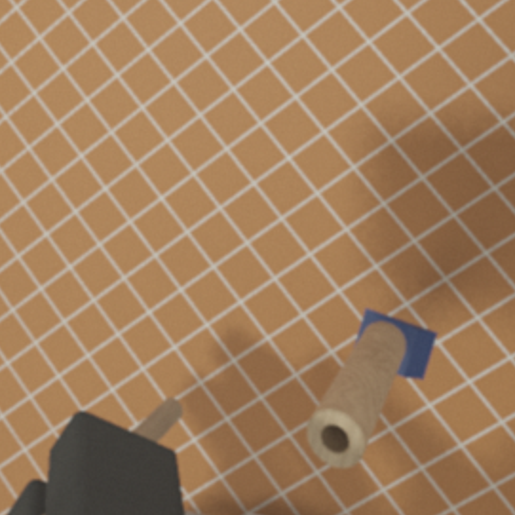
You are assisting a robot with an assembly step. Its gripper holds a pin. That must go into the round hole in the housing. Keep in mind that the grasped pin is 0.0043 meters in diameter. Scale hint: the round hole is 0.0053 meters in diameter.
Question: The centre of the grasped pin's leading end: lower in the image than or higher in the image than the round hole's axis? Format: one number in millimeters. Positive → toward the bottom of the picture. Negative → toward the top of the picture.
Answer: -6.3

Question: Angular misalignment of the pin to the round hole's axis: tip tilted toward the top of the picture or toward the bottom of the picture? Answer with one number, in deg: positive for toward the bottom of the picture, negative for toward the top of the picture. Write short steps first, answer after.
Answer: Tip at (172, 409)
10 mm back along its center line: (149, 431)
If it were straight, that would be at (150, 429)
The difference has a component of 2.4 px toward the bottom of the picture
At about 5.69 px/mm, that's 2.4 / 5.69 = 0.4 mm
Its rear end leans asin(0.4 / 10) = 2° that way, so its tip points toward the top of the picture
Answer: -2

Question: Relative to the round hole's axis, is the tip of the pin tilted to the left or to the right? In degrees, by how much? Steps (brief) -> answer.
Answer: Tip at (172, 409)
10 mm back along its center line: (149, 431)
If it were straight, that would be at (150, 429)
The difference has a component of 0.6 px to the left
At about 5.17 px/mm, that's 0.6 / 5.17 = 0.1 mm
Its rear end leans asin(0.1 / 10) = 1° that way, so its tip points to the right
Answer: Right, 1°

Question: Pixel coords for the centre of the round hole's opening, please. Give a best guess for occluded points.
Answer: (334, 439)

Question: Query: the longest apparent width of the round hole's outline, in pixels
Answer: 32 px

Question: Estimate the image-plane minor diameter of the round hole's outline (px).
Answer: 24 px

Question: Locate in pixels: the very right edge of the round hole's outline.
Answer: (349, 442)

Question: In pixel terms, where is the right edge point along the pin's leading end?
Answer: (183, 411)

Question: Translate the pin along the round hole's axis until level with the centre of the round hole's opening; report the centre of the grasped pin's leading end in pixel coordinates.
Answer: (205, 378)
